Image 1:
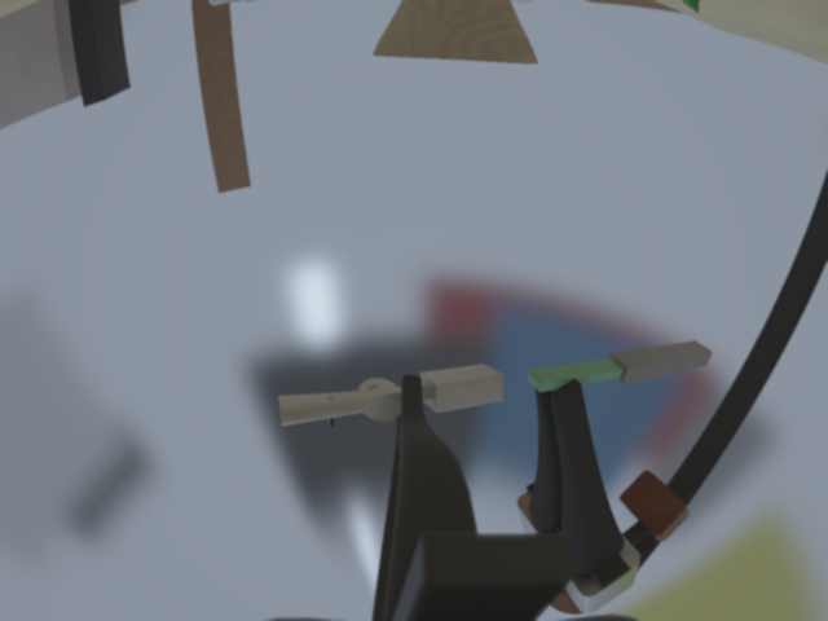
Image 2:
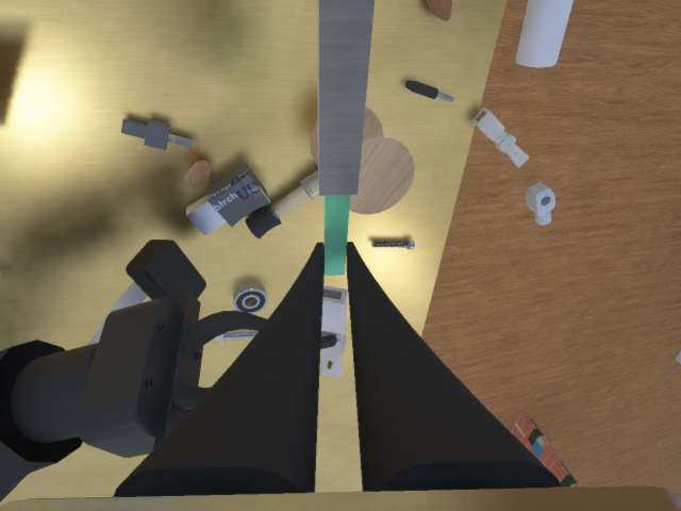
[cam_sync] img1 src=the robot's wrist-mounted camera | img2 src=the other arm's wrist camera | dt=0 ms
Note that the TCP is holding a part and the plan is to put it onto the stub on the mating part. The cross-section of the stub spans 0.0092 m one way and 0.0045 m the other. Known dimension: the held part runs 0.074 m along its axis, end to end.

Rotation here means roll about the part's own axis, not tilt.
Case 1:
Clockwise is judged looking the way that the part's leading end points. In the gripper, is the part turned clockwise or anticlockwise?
anticlockwise
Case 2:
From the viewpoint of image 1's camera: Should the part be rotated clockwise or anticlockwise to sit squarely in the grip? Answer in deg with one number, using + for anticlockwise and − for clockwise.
-17
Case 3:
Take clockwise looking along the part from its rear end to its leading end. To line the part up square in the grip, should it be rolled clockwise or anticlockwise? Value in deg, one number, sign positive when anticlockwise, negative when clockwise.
-17
